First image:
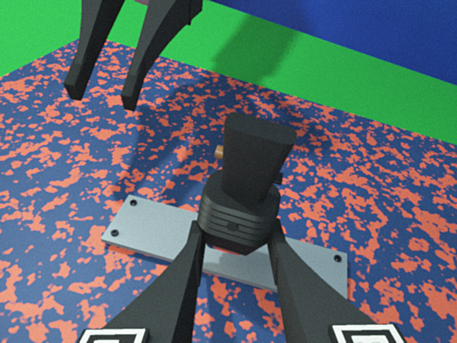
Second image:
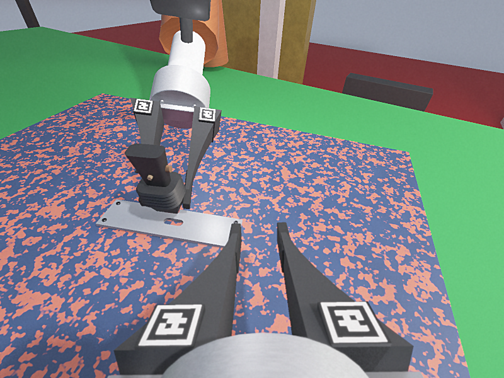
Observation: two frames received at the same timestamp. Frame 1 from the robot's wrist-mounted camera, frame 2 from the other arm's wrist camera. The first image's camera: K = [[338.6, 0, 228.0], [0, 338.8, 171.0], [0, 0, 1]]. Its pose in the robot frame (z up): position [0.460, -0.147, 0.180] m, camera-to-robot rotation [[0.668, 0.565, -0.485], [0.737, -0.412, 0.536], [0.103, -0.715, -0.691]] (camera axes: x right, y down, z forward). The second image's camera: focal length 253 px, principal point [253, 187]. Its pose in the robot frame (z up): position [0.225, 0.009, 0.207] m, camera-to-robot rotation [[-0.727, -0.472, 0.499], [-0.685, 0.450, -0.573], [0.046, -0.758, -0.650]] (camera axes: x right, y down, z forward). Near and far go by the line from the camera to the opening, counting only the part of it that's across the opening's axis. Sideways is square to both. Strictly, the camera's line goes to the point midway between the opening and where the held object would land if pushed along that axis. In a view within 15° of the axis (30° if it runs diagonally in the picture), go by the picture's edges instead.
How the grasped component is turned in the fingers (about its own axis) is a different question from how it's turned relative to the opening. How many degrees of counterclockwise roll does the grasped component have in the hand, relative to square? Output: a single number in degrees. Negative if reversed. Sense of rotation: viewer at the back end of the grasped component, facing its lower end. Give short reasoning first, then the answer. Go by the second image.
Across its lower end, its midline runs from [163, 209] to [179, 211]
Square in the fingers, that would run from [162, 211] to [179, 210]
So it's rolled about 13° clockwise
=> -13

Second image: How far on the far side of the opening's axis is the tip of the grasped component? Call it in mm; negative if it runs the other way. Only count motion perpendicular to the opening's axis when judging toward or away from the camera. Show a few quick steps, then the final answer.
The second image: lower end at [171, 210], opening at [173, 221]
The first image: lower end at [227, 248], opening at [222, 245]
Let g be the gap along the axis, d the offset away from the second image's camera, and s the offset to the right in the second image
s ≈ 0.6 mm
In the second image it looks 10.8 mm out along the axis: 0.69 g + 0.73 d = 10.8
In the first image it looks -1.0 mm out along the axis: 0.56 g - 0.75 d - 0.36 s = -1.0
Solving: g = 8.1 mm, d = 7.1 mm
=> +7.1

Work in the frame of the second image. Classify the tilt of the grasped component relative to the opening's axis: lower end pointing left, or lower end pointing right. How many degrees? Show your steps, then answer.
Lower end at [171, 210]
50 mm back along its center line: [155, 174]
If it were straight, that would be at [161, 169]
The difference has a component of 7.2 px left
At about 1.27 px/mm, that's 7.2 / 1.27 = 5.7 mm
Its back end leans asin(5.7 / 50) = 7° that way, so its lower end points right
=> Right, 7°

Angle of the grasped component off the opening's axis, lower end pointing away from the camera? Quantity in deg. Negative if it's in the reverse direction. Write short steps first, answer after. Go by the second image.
If it were straight, the grasped component would be seen about 46° from end-on
It's seen about 42° from end-on
Its back end leans 46 - 42 = 4° closer to the camera, so its lower end points farther from the camera
=> +4
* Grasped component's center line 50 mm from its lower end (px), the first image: [247, 175]
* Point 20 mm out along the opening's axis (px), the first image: [226, 223]
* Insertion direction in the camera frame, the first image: [-0.10, 0.72, 0.69]
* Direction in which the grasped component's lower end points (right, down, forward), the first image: [-0.18, 0.78, 0.60]
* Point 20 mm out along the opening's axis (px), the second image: [169, 207]
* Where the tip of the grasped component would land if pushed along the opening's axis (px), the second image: [172, 216]
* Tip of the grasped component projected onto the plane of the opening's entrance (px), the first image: [225, 256]

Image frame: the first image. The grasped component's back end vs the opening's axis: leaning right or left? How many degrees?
Right, 4°

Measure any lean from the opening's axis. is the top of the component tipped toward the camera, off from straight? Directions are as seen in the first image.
no

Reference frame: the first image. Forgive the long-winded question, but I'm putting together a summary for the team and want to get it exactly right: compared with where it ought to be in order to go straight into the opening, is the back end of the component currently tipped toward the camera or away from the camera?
Away
